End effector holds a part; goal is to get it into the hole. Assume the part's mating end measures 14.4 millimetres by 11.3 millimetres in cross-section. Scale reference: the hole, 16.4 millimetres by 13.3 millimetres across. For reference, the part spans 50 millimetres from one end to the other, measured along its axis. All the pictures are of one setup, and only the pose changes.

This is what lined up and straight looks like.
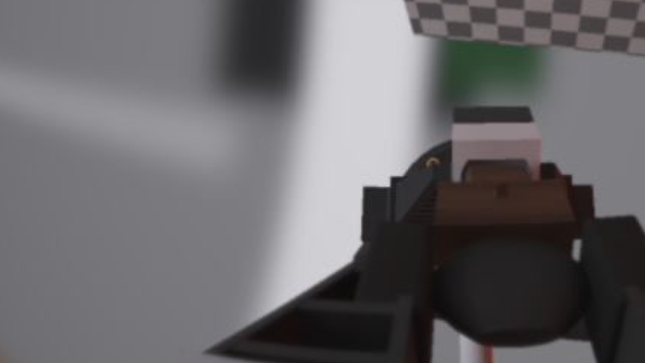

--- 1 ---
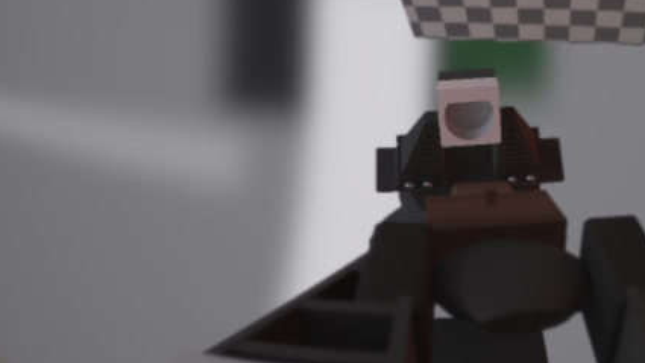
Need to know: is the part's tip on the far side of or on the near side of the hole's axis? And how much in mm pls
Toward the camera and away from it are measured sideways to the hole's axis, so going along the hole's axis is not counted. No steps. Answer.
Far side, 1.2 mm

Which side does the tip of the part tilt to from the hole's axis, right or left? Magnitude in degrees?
Left, 5°

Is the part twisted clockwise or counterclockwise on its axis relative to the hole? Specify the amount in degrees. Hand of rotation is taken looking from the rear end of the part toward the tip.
Clockwise, 3°
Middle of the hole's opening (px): (469,116)
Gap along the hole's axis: 51.9 mm

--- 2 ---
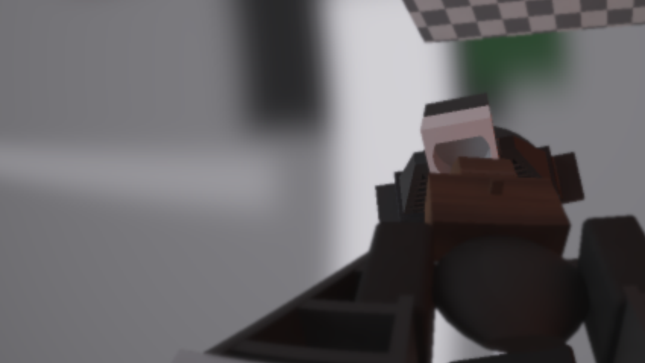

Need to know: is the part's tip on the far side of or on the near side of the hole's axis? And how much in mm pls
Near side, 8.2 mm

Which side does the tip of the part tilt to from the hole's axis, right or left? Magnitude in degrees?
Left, 5°

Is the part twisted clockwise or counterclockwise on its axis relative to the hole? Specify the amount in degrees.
Clockwise, 18°
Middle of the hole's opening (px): (462,156)
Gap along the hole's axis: 27.1 mm

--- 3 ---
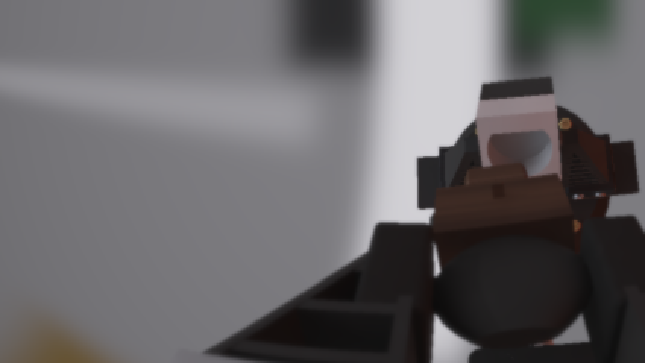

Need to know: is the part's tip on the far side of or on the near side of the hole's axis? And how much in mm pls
Far side, 0.9 mm

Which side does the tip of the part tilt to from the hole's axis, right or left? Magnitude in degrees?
Left, 6°

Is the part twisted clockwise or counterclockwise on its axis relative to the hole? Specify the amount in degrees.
0°
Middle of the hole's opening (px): (519,150)
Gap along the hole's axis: 12.9 mm
